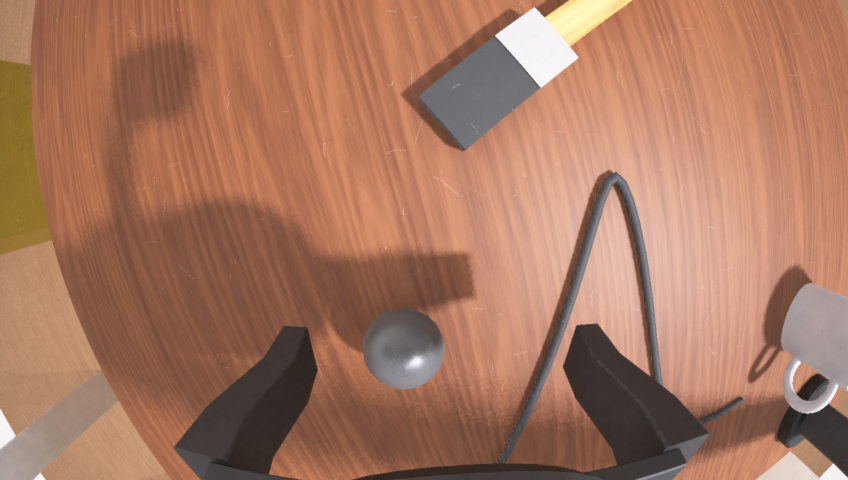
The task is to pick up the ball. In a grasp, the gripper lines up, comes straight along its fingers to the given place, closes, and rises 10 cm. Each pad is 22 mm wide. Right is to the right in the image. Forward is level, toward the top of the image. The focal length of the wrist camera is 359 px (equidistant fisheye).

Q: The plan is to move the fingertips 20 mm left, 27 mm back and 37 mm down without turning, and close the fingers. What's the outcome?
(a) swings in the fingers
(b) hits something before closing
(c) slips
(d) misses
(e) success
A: e
